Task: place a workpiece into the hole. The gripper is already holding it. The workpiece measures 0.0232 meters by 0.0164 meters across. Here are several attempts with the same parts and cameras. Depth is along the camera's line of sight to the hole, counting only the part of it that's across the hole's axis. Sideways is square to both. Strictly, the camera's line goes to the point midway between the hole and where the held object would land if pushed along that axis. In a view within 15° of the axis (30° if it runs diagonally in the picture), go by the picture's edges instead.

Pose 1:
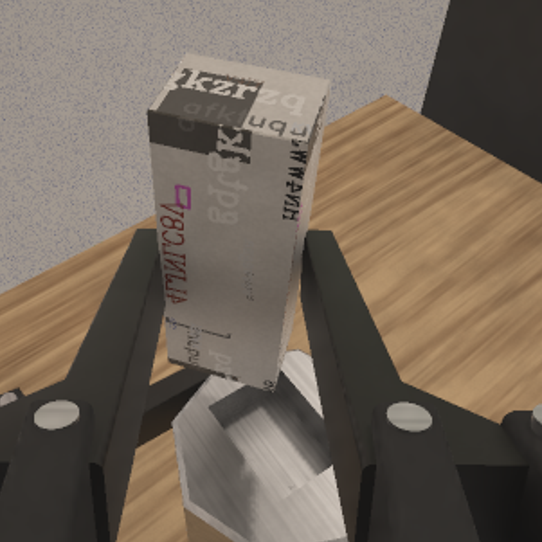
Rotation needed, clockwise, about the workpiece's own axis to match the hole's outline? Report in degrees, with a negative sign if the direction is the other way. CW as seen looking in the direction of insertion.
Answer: 39
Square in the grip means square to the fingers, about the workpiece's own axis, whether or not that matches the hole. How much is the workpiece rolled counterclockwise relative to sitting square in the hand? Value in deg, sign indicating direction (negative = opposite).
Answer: -17
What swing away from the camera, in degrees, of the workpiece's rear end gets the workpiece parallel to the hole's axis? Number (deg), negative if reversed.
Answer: 2
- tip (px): (231,346)
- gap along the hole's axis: 18.9 mm

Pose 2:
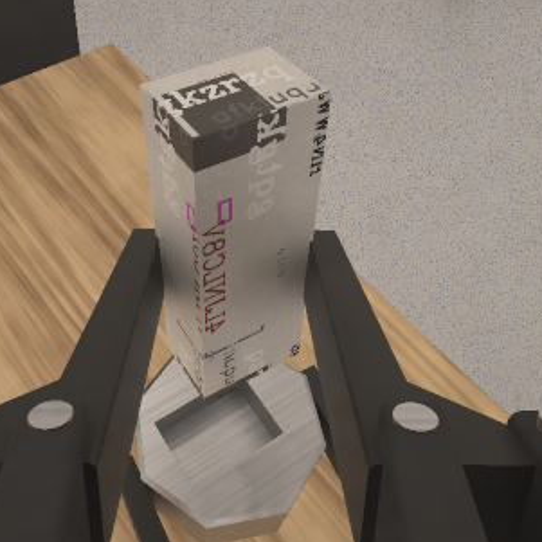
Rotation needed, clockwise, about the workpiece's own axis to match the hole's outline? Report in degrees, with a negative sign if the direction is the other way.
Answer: -3
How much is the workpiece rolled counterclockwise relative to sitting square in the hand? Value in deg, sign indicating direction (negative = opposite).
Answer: 32
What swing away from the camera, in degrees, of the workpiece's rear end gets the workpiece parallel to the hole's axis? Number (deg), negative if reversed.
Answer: -9
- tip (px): (233,350)
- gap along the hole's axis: 39.3 mm

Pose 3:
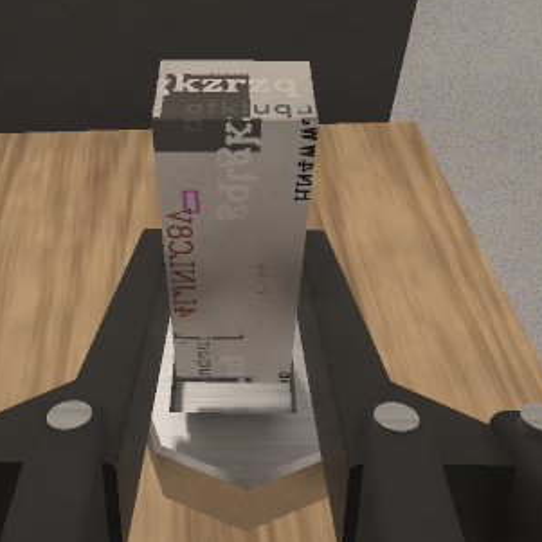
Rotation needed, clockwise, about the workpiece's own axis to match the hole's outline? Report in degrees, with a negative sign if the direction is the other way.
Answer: 0
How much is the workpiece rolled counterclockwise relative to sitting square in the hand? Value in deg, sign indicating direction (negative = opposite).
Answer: 0
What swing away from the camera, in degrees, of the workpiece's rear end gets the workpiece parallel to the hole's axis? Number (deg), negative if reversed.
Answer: 0
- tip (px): (233,350)
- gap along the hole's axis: 8.2 mm

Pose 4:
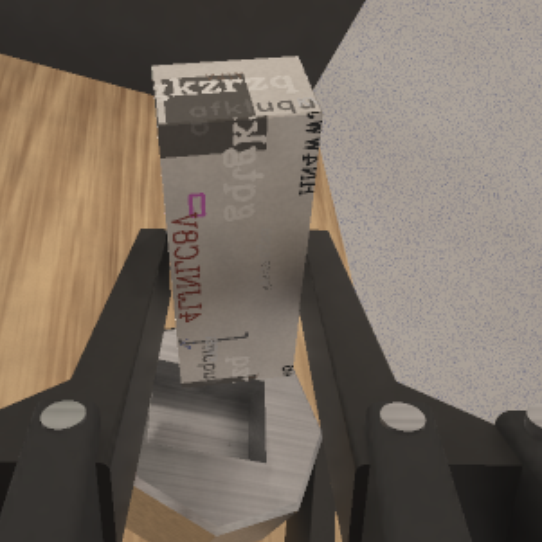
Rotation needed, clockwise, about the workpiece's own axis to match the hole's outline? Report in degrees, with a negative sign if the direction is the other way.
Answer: 8
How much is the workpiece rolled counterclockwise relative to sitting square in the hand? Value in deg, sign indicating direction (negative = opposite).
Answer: 8
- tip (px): (232,350)
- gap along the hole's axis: 15.7 mm

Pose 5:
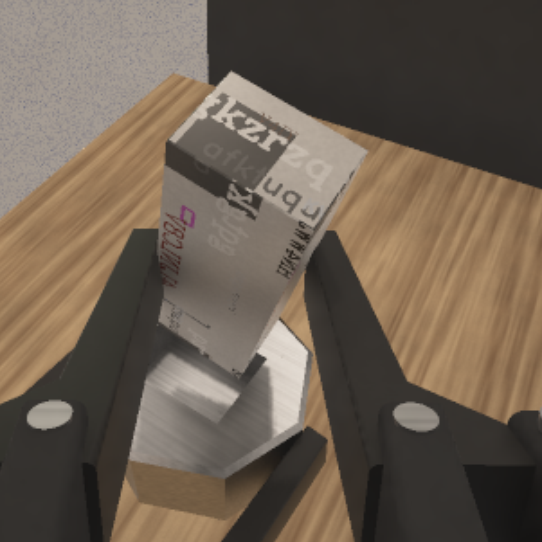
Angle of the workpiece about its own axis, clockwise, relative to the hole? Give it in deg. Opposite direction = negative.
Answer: -3
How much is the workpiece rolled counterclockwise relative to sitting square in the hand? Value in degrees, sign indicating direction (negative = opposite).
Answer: -32
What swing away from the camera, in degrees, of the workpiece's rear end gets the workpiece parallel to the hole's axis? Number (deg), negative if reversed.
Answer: 17
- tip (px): (215,320)
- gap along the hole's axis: 11.6 mm

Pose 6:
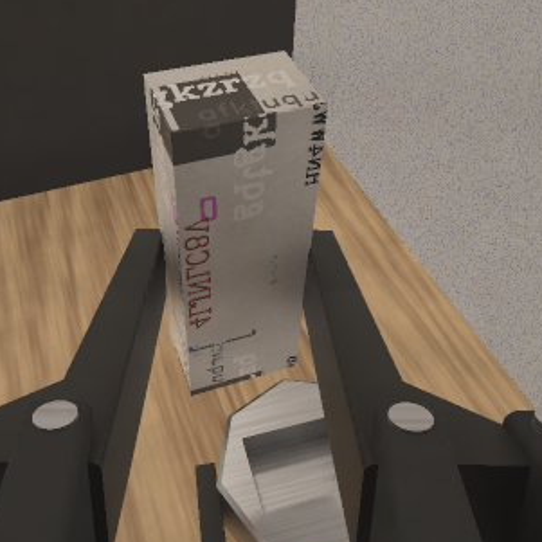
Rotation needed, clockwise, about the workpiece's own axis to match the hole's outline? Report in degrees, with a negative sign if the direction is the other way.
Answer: 5
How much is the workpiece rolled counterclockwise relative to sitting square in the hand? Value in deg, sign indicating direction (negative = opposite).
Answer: 19
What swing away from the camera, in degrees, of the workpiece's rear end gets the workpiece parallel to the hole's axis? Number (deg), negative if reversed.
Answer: 0
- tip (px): (232,350)
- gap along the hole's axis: 45.7 mm

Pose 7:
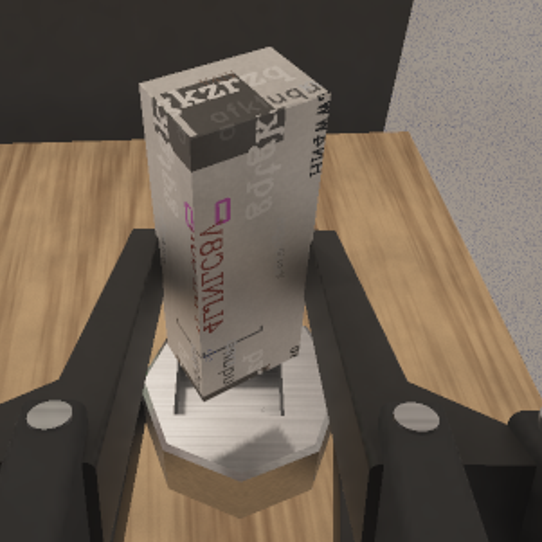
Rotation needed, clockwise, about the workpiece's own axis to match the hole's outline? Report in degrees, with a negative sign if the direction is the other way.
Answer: 30
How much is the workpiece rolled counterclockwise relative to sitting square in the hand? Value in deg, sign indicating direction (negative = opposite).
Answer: 30
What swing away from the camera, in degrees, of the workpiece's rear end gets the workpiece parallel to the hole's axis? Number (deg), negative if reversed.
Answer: 0
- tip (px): (232,350)
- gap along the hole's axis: 27.2 mm

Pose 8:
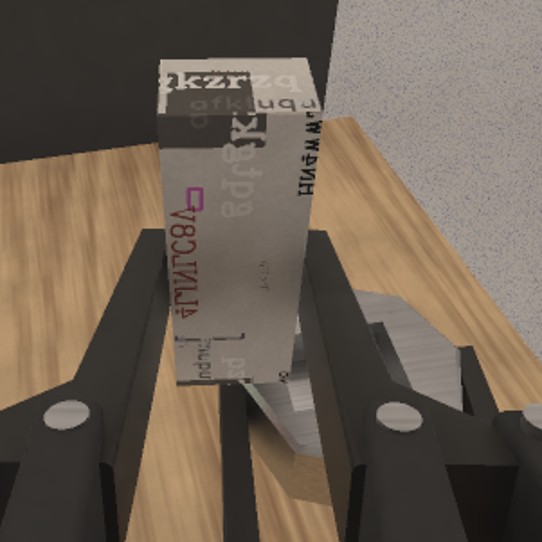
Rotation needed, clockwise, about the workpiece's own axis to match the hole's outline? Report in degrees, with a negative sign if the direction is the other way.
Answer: -7
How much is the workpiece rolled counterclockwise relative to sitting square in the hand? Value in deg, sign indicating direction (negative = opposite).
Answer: 3
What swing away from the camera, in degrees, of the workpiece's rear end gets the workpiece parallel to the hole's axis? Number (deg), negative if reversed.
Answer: 0
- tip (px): (231,352)
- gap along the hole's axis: 9.4 mm
